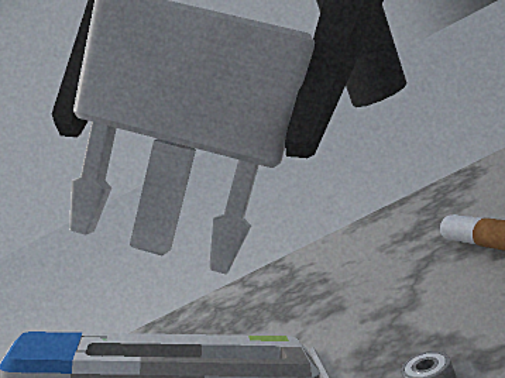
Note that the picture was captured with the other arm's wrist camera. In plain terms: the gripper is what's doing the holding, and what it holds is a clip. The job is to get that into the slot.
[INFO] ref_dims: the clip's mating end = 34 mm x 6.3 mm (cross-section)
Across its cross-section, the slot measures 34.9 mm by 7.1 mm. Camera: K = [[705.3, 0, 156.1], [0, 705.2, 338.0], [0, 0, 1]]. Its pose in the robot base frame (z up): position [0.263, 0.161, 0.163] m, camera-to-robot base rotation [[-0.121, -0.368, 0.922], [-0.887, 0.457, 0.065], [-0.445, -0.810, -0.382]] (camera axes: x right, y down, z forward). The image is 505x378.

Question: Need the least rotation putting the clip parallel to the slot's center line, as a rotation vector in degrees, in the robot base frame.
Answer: [-13, 1, 1]
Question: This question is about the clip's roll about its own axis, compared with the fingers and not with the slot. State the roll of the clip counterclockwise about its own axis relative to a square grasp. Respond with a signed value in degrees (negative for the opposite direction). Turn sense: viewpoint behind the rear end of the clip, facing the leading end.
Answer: +10.3
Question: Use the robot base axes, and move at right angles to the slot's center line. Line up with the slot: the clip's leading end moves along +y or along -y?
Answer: -y
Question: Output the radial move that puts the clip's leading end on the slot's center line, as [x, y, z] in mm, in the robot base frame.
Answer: [-14.7, -4.7, -1.5]
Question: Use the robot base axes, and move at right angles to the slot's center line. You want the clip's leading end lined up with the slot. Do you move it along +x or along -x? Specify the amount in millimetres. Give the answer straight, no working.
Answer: -x, 14.7 mm
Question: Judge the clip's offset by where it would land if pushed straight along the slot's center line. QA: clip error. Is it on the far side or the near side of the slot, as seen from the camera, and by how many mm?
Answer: Far side, 13.9 mm
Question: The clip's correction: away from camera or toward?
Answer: Toward the camera.
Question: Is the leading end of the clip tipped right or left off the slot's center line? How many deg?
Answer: left, 12.7 degrees
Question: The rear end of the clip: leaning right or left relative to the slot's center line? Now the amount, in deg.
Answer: right, 12.7 degrees
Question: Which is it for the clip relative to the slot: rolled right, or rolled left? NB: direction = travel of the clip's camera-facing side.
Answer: left
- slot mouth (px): (185, 350)
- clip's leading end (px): (149, 249)
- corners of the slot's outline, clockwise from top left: (88, 342), (281, 345), (288, 359), (84, 355)
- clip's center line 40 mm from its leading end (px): (204, 24)
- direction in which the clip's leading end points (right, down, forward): [-0.24, 0.93, 0.30]
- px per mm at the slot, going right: 5.7
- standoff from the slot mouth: 15.1 mm
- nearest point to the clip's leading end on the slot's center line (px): (188, 266)
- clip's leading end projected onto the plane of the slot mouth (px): (148, 326)
